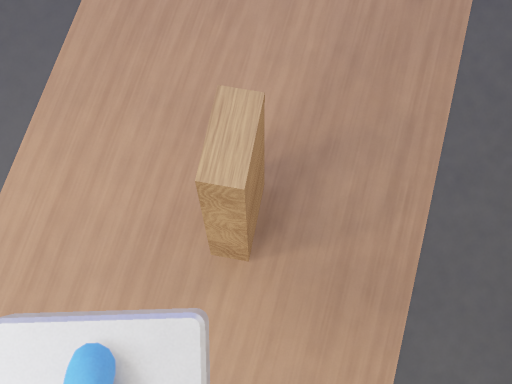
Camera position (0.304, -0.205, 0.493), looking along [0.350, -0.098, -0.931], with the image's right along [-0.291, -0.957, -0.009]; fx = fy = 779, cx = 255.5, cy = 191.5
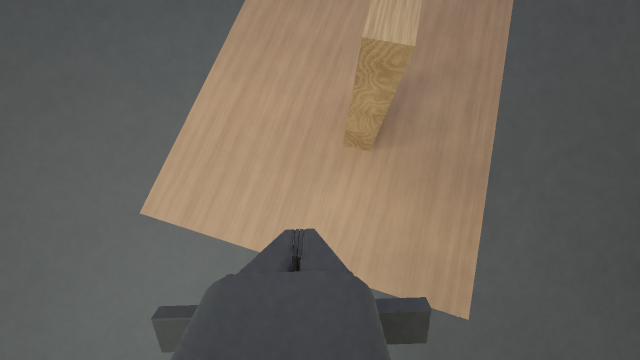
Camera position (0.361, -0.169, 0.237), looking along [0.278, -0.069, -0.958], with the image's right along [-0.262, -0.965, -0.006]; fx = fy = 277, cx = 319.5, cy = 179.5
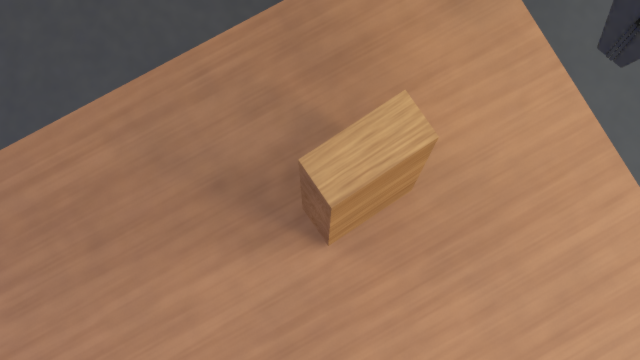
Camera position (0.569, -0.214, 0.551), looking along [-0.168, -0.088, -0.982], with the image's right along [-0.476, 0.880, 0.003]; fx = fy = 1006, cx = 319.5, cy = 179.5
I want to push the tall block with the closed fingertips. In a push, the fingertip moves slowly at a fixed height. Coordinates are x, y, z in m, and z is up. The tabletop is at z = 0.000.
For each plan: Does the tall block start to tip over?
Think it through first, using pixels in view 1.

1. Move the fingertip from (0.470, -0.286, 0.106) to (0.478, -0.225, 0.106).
Center of mass: (234, 182)
Path: (316, 138) to (204, 156)
The push is 0.106 m up, and the edge of the base is 0.015 m past the center of mass.
Tipping takes table friction over about 0.1, and most tables have more.
Answer: Yes.
